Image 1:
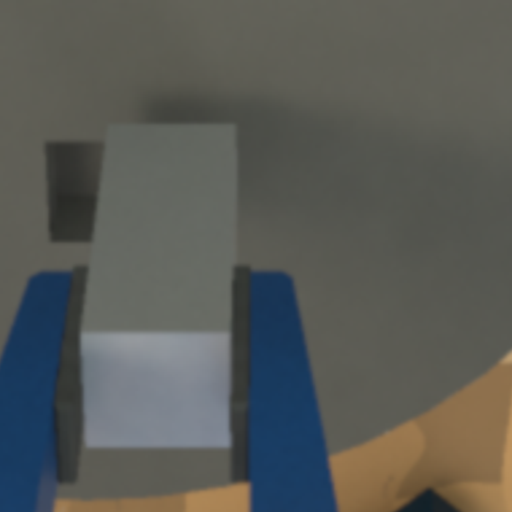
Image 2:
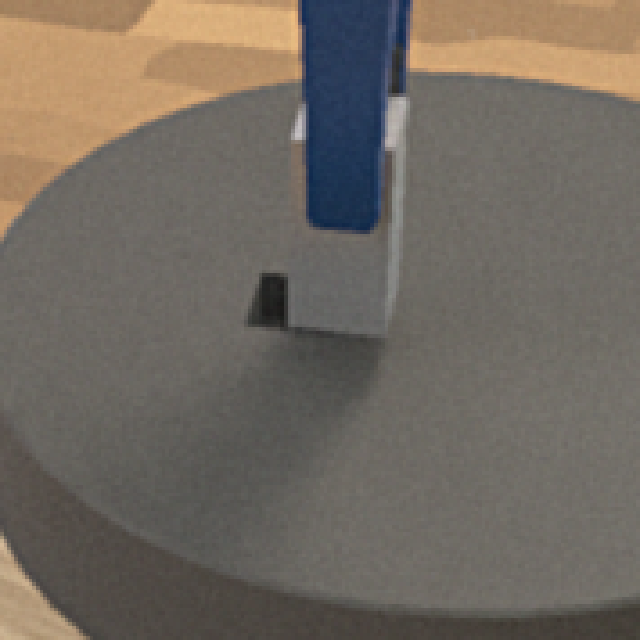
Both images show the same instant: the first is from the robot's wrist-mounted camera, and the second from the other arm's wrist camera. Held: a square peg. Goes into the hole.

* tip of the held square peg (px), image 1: [172, 176]
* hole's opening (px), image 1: [109, 192]
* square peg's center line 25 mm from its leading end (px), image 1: [157, 381]
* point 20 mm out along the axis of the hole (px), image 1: [90, 346]
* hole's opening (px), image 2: [301, 303]
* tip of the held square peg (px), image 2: [343, 304]
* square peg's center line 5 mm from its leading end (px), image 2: [345, 269]
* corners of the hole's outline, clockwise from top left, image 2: [261, 272], [357, 282], [342, 336], [244, 325]
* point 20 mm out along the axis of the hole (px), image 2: [305, 166]
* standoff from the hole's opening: 5 mm
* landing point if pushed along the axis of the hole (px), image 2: [342, 339]
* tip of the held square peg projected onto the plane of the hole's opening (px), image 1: [175, 140]

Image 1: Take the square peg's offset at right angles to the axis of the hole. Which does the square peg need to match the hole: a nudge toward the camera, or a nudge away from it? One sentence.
It needs a nudge away from the camera.

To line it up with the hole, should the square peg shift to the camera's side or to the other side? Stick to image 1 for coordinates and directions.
the other side

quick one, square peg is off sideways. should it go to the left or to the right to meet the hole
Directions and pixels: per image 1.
to the left

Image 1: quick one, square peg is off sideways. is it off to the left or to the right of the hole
to the right

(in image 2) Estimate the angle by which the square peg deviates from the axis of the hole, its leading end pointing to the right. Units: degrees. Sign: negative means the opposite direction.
0.0
